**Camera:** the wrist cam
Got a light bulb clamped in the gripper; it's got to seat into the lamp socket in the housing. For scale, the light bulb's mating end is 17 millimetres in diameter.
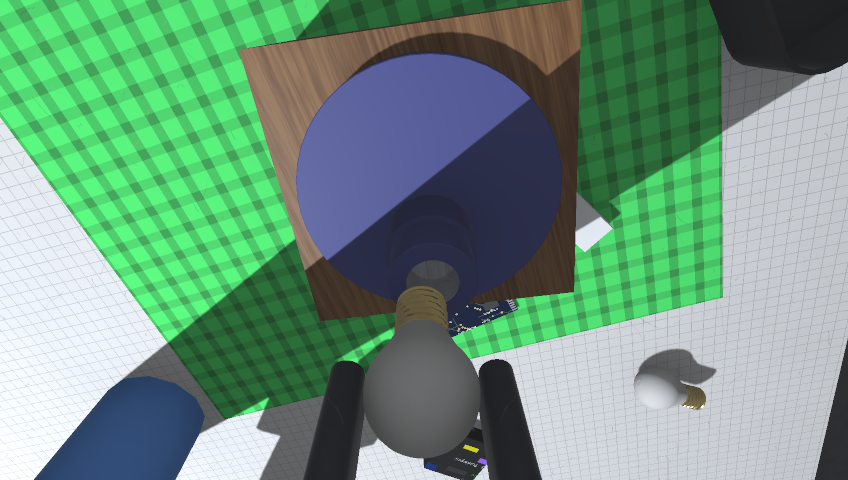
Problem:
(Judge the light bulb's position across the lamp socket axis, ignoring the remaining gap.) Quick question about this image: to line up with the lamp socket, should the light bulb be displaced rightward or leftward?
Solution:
It should be displaced rightward.
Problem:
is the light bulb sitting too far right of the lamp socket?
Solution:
no
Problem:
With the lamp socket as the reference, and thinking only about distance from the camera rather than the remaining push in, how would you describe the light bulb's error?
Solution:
Further from the camera than the target
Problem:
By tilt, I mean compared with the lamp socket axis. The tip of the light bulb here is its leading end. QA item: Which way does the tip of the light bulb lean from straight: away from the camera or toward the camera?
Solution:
The tip leans 4° toward the camera.
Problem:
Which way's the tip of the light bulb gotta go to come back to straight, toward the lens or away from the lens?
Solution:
Away
